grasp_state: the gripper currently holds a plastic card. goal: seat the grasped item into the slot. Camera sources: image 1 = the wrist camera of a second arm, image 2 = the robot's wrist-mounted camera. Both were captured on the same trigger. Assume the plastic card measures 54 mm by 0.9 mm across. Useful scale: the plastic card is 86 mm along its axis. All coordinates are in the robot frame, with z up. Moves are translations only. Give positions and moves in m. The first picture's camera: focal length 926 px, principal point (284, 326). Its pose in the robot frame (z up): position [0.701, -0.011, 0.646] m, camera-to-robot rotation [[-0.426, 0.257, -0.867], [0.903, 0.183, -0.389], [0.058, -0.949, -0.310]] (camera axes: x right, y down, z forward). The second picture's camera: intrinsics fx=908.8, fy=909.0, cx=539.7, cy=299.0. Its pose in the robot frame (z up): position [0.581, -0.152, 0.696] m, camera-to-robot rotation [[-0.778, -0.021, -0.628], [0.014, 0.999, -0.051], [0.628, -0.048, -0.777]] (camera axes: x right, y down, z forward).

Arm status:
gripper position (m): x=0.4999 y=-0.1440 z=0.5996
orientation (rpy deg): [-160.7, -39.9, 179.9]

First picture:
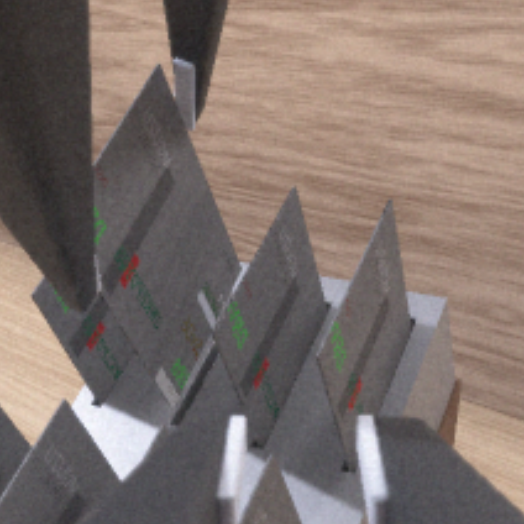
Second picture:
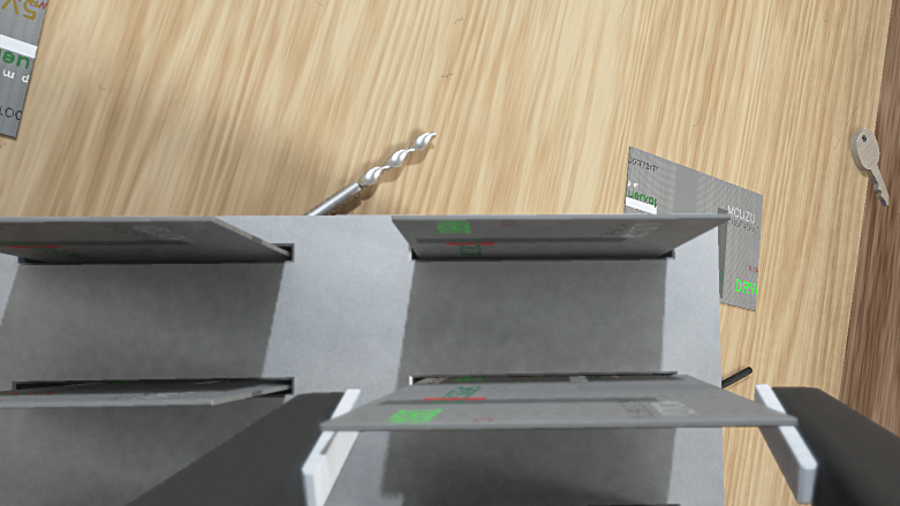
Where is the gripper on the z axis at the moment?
0.5996
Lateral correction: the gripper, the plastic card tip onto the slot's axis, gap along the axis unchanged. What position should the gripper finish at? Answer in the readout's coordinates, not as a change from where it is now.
x=0.5017 y=-0.1429 z=0.5983
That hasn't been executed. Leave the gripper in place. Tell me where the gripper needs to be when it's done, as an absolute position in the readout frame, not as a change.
x=0.4999 y=-0.1440 z=0.5996
